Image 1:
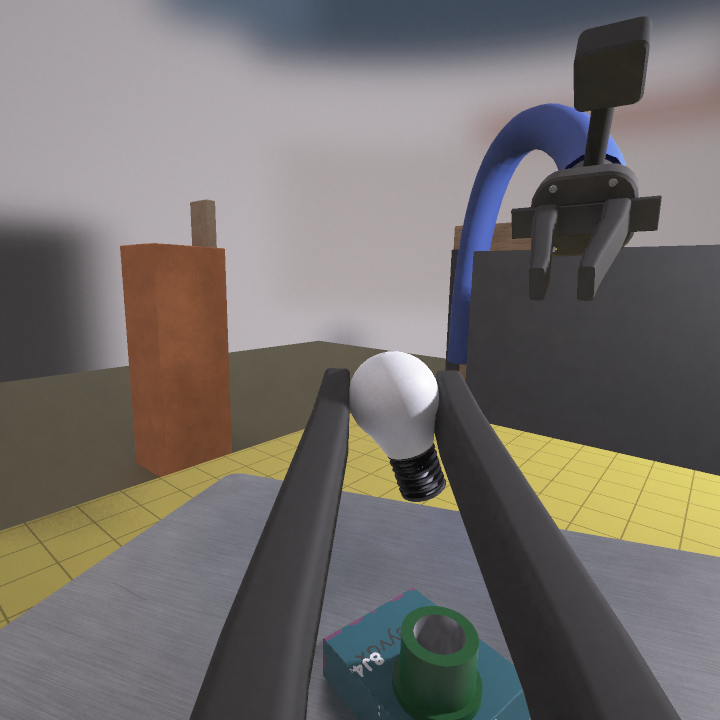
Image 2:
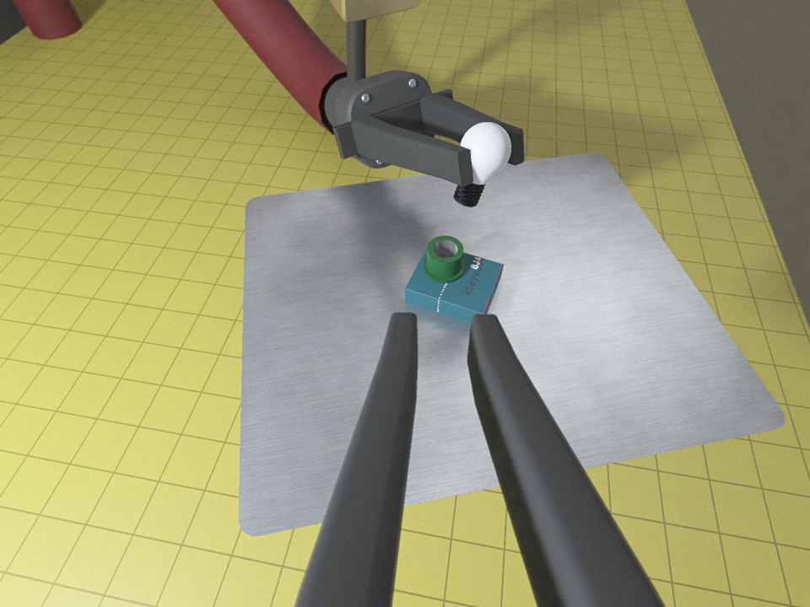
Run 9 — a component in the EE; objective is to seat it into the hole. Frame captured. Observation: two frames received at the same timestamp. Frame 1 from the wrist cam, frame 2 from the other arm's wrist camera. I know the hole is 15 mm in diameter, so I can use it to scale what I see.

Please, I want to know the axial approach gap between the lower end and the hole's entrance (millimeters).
42 mm
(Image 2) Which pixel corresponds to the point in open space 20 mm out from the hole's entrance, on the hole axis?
[447, 225]
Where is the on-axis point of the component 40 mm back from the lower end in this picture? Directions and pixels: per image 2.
[493, 129]
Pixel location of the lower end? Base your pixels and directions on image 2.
[465, 200]
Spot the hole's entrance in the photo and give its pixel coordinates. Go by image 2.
[445, 248]
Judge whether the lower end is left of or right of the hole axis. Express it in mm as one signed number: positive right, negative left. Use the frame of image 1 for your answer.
-7
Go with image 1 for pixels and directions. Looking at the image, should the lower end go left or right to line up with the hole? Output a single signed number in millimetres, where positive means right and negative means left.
7
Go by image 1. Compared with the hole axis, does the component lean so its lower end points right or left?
Right
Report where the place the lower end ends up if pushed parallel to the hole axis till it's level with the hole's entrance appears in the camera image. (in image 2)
[459, 252]
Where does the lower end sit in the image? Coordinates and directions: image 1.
[423, 488]
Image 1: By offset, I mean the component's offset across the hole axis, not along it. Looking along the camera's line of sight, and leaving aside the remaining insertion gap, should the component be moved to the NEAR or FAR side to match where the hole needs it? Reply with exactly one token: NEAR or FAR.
NEAR
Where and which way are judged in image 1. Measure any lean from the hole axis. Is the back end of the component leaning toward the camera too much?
Yes
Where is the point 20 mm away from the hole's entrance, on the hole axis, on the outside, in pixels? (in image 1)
[442, 572]
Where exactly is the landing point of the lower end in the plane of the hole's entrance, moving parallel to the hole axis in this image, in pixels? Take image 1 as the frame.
[417, 615]
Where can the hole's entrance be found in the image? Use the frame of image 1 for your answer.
[439, 633]
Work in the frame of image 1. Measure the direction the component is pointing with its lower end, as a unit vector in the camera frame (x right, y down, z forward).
[0.31, 0.93, 0.21]
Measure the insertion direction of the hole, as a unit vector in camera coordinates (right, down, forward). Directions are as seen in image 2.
[0.01, 0.58, 0.81]
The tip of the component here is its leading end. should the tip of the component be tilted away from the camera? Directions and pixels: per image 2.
yes
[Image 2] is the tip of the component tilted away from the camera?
no
